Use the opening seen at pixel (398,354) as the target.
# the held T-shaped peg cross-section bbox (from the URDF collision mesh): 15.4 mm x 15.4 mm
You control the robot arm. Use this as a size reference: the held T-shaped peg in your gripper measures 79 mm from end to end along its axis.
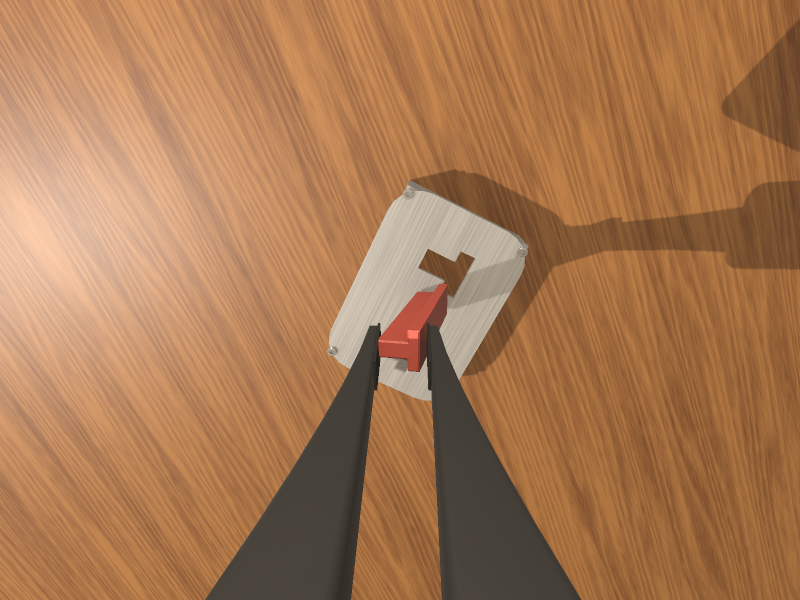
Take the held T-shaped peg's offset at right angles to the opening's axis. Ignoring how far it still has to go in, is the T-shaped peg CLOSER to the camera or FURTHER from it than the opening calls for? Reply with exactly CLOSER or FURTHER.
CLOSER
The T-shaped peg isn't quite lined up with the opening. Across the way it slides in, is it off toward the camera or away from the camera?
toward
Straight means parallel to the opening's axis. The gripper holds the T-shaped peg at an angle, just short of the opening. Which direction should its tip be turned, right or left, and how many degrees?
Left, 10 degrees
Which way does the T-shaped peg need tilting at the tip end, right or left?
Left
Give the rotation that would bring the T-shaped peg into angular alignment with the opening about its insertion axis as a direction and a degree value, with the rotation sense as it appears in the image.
clockwise 26 deg
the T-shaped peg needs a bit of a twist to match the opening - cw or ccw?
cw
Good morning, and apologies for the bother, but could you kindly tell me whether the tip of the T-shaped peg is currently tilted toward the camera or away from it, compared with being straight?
Away
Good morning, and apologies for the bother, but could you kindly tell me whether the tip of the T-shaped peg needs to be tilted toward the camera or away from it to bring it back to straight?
Toward
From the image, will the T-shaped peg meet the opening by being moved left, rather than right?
Yes
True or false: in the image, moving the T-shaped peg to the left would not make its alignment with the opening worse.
True
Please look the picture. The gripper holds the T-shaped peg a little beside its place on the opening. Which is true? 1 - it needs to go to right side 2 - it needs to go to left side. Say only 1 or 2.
2
